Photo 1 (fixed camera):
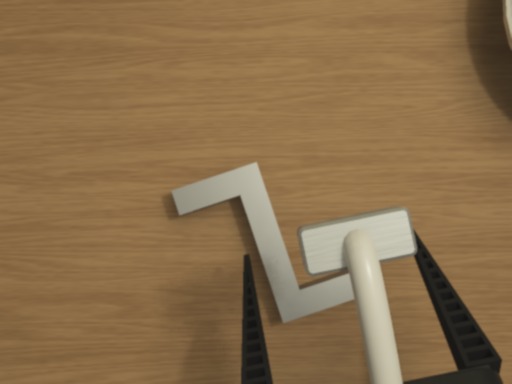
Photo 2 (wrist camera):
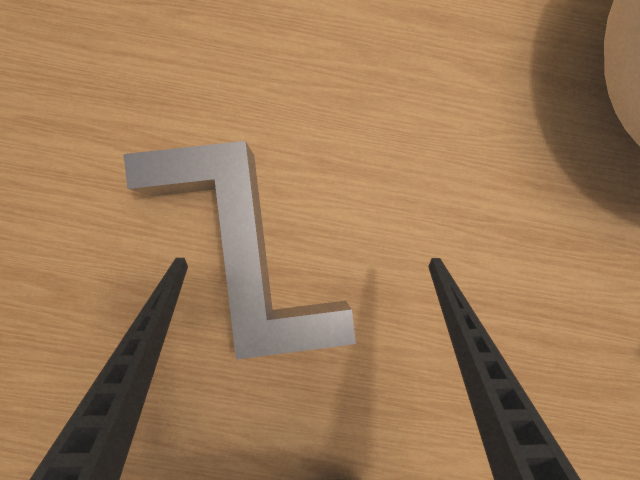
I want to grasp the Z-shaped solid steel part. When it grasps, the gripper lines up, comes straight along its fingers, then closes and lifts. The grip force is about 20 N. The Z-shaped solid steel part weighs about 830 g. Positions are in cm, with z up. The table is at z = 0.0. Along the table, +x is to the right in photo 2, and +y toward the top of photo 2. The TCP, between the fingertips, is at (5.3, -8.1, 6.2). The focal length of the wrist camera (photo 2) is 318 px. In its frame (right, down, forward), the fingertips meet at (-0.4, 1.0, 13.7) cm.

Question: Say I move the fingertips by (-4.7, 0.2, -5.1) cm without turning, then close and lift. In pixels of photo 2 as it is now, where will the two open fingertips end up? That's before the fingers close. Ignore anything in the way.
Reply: (138, 254) and (319, 254)

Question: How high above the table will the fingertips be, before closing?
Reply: 1.1 cm

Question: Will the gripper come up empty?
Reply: No

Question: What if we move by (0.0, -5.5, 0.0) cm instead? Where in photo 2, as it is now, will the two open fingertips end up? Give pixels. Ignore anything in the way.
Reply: (185, 392) and (430, 389)

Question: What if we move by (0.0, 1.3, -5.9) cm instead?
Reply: (223, 234) and (394, 234)

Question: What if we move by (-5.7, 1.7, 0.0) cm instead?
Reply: (50, 221) and (299, 222)

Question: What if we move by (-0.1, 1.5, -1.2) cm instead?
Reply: (194, 227) and (417, 228)

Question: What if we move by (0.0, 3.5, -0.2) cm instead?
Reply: (188, 181) and (427, 183)

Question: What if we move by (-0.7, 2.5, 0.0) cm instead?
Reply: (171, 203) and (414, 205)
